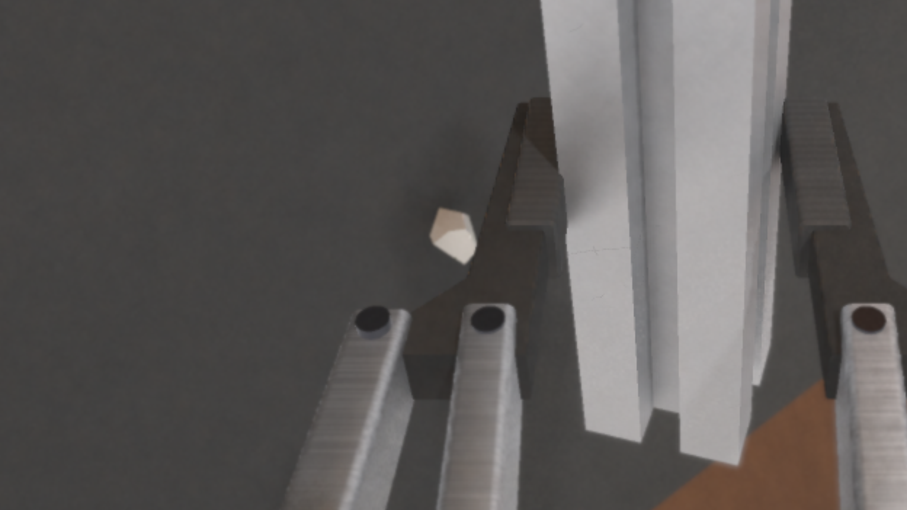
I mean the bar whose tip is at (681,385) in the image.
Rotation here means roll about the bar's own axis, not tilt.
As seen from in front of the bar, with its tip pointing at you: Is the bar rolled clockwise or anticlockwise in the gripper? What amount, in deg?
anticlockwise, 16°

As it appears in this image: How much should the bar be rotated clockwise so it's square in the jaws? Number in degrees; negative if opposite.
-16

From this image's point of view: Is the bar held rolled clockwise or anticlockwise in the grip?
clockwise
